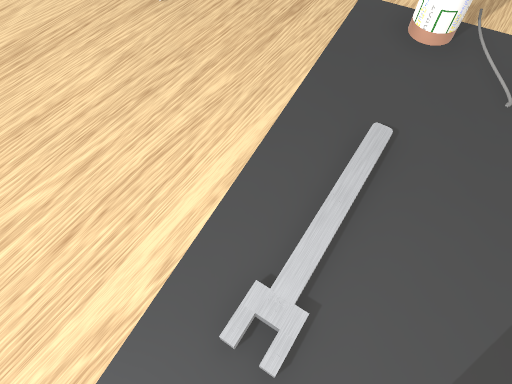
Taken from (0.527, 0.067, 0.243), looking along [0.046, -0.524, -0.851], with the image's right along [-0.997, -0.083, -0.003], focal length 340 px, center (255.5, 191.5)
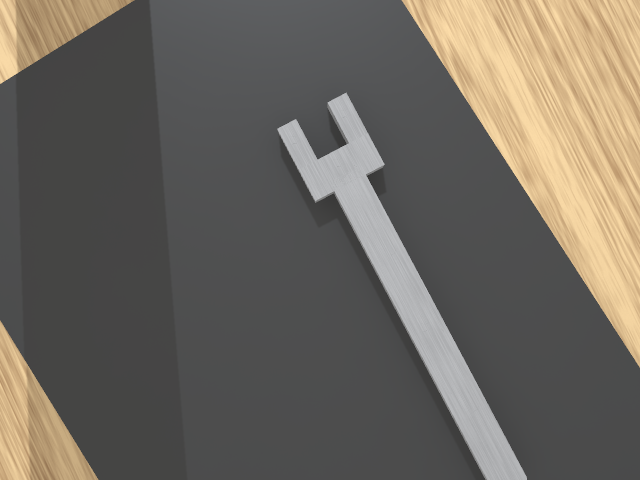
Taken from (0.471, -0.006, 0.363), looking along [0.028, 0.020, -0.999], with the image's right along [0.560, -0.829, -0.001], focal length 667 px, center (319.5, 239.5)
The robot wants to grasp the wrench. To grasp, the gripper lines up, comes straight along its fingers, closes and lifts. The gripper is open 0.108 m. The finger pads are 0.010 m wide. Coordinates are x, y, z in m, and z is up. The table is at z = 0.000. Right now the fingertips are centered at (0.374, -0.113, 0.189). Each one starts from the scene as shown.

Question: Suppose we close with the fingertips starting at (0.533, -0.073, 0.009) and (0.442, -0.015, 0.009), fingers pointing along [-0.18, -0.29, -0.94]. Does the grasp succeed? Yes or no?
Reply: Yes

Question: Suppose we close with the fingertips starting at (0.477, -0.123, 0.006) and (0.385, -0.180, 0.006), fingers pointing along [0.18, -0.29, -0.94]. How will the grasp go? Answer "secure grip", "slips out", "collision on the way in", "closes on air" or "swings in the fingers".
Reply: slips out

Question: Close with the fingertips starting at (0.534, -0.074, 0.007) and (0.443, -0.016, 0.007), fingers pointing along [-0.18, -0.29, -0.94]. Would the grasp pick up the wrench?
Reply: Yes.

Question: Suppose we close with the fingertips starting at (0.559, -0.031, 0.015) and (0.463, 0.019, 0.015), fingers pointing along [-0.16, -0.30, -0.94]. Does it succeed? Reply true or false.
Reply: false

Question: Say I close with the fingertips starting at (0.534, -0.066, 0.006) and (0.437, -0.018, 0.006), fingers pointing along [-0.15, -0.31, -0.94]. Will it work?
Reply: Yes

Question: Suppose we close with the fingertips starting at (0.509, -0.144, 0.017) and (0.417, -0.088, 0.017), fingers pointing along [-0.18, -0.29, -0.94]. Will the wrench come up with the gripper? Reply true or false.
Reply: false

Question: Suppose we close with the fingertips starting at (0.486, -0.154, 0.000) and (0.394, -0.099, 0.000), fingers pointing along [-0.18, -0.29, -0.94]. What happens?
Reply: A finger hits the table on the way in.
